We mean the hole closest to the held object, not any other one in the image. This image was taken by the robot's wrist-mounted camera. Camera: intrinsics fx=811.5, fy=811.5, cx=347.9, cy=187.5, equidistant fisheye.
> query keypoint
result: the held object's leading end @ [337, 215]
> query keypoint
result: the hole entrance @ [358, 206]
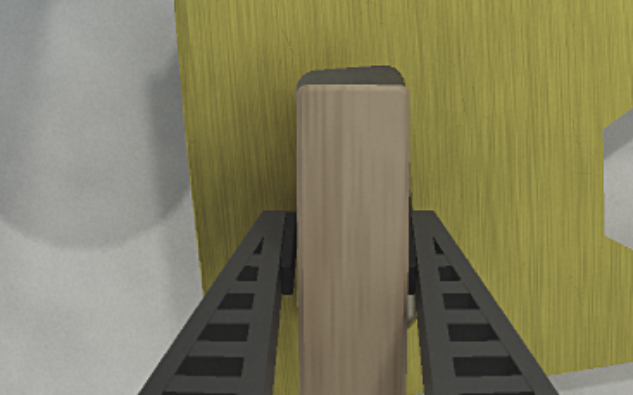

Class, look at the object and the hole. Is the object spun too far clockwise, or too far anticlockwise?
clockwise
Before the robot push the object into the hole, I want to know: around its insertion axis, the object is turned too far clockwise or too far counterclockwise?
Too far clockwise
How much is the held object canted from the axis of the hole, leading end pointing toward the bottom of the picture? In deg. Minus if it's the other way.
4
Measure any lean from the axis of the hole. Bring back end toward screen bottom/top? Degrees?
Toward screen bottom, 4°
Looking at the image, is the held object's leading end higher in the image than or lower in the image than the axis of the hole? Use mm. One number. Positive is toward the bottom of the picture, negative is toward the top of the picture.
1.3
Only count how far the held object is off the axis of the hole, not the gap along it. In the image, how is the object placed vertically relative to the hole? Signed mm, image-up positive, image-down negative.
-1.3 mm
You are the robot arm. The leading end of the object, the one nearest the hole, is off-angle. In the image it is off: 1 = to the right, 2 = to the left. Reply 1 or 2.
1
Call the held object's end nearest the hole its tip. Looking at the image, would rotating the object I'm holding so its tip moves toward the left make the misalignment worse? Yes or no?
No
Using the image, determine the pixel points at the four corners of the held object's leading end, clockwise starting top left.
[300, 92], [375, 92], [374, 333], [302, 334]
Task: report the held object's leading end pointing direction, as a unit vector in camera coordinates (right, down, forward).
[-0.06, -0.11, 0.99]
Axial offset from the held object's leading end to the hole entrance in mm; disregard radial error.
Unclear when looking along the axis: about 0 to 18 mm. A side view would help.
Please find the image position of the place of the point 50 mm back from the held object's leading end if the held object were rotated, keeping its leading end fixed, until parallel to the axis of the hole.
[366, 274]
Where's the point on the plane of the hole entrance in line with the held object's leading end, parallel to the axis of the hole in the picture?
[336, 212]
